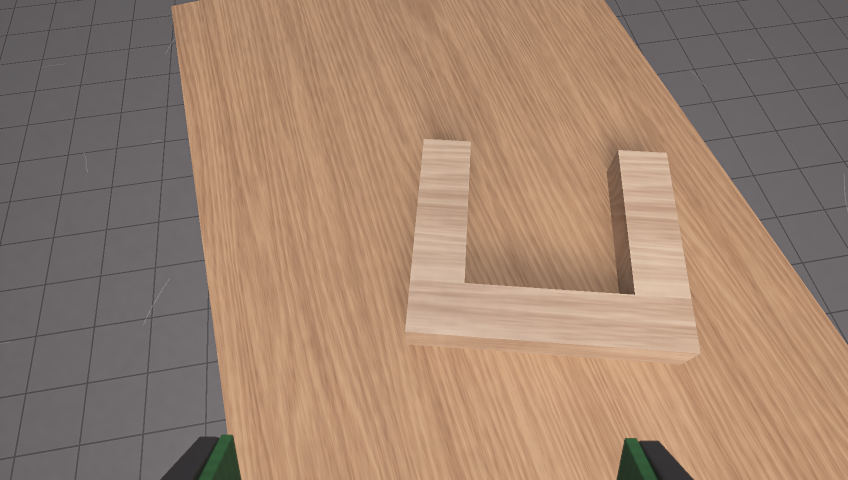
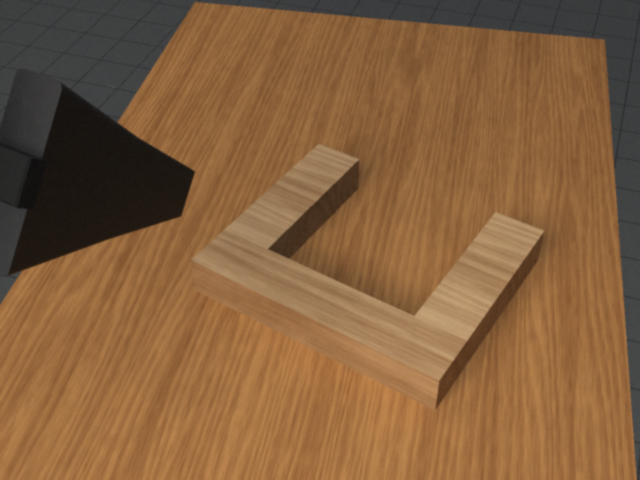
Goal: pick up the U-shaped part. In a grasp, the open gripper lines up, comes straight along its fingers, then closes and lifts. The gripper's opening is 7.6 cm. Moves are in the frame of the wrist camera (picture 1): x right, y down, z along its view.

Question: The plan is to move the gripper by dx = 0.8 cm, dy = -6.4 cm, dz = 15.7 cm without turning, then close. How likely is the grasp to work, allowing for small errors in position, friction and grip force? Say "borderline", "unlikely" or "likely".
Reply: likely
